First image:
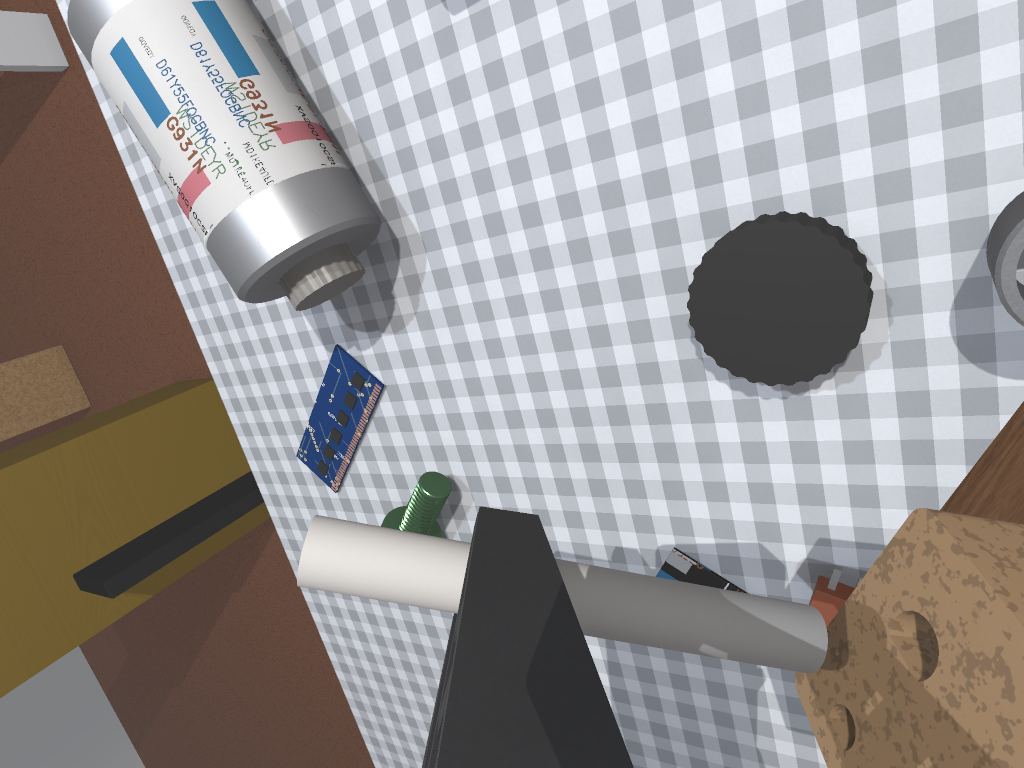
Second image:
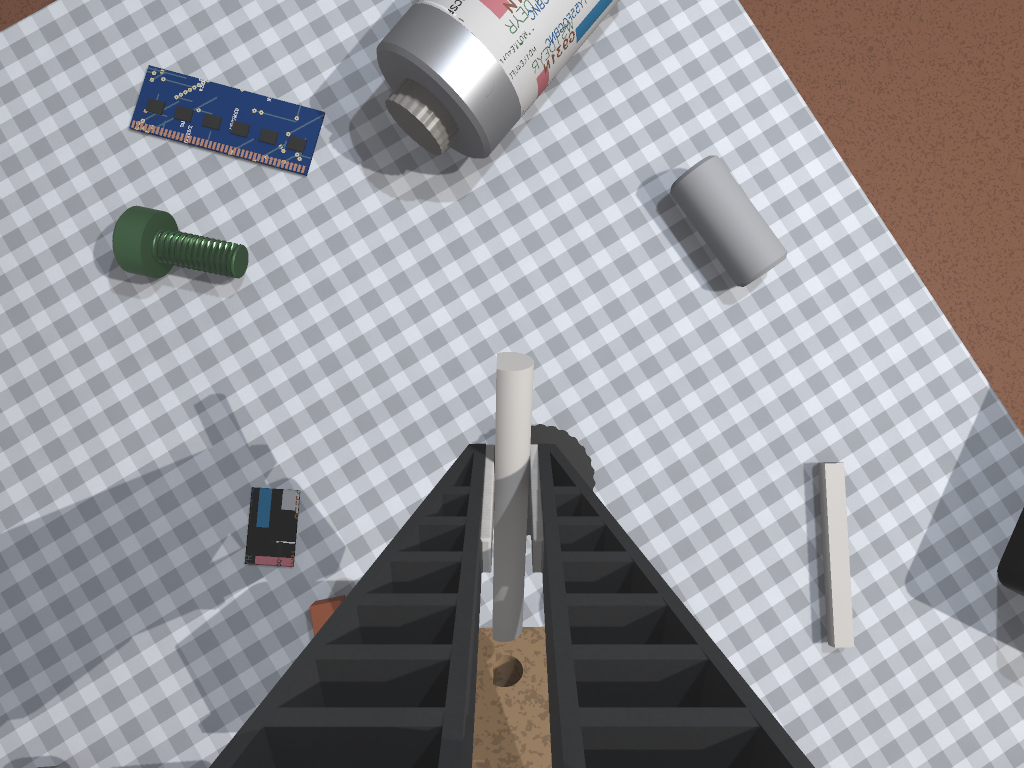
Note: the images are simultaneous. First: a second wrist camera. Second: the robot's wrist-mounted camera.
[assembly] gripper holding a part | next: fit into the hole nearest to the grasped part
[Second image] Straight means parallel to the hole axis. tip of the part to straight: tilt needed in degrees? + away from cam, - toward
+1.6°
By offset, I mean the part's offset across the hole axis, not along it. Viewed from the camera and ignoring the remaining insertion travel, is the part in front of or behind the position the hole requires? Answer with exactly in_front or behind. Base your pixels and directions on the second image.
in_front
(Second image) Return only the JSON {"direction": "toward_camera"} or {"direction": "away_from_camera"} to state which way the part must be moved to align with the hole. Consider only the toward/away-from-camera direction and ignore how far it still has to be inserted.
{"direction": "away_from_camera"}
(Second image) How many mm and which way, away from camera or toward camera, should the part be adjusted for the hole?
1.4 mm away from the camera.
